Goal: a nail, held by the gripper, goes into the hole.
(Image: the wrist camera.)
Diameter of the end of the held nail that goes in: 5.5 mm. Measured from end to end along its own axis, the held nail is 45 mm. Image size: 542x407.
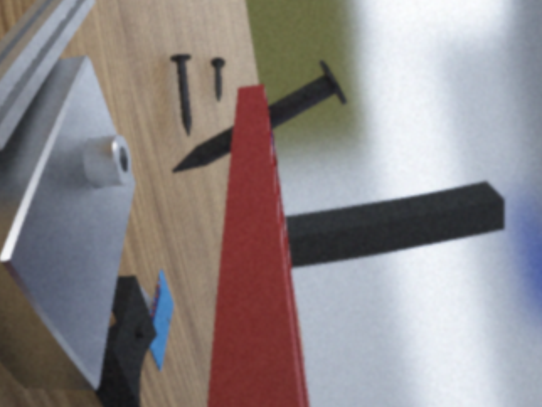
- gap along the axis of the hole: 8.3 mm
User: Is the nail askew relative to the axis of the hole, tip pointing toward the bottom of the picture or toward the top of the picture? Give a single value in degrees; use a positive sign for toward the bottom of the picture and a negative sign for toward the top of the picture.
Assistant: 21
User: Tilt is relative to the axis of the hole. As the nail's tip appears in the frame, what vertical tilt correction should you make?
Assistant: Tip tilted up
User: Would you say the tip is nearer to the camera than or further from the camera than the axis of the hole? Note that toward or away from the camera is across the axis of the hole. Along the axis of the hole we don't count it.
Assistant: further
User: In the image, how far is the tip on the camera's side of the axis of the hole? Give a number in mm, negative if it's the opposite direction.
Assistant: -11.3
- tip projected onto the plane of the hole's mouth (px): (140, 175)
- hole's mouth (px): (123, 159)
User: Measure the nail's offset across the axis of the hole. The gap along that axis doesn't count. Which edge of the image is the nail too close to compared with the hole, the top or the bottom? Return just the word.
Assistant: bottom
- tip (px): (172, 171)
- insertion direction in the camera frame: [-0.99, 0.15, 0.02]
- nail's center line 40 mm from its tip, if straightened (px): (335, 148)
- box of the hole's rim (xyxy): [119, 146, 128, 172]
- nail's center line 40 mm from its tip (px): (316, 91)
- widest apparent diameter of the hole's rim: 27 px
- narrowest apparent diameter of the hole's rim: 8 px
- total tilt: 21°
